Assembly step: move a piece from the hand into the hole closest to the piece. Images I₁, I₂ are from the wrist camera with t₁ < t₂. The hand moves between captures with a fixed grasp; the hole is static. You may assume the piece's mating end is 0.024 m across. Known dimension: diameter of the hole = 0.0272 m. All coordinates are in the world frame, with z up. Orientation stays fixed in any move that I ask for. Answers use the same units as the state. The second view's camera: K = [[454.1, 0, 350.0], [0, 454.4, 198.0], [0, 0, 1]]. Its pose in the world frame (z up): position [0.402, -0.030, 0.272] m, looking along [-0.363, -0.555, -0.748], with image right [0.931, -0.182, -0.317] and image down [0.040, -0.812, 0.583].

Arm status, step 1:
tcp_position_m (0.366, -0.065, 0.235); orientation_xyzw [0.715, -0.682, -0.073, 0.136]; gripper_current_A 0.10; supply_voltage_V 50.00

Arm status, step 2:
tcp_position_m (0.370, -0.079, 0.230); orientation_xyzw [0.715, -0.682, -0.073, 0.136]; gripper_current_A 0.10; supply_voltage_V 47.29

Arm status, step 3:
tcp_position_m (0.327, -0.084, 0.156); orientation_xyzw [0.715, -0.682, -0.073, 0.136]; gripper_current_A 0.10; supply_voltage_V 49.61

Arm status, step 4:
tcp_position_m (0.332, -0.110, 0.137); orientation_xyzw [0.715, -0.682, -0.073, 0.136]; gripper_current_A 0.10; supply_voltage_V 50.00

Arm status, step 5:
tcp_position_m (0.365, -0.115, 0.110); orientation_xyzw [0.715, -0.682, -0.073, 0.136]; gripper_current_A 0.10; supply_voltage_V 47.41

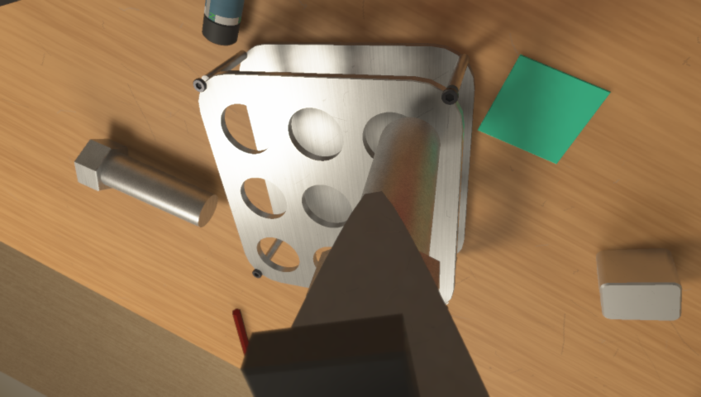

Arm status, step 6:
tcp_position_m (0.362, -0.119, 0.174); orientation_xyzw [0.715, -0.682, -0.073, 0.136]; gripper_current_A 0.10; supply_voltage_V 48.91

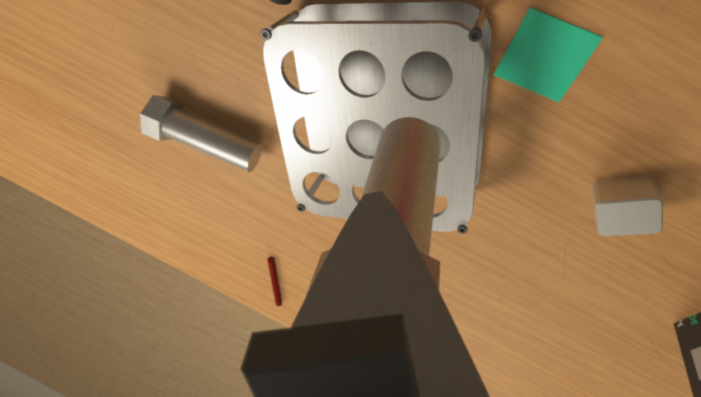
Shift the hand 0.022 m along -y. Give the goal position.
(0.362, -0.141, 0.174)
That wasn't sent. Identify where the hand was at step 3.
(0.327, -0.084, 0.156)
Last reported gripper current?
0.10 A
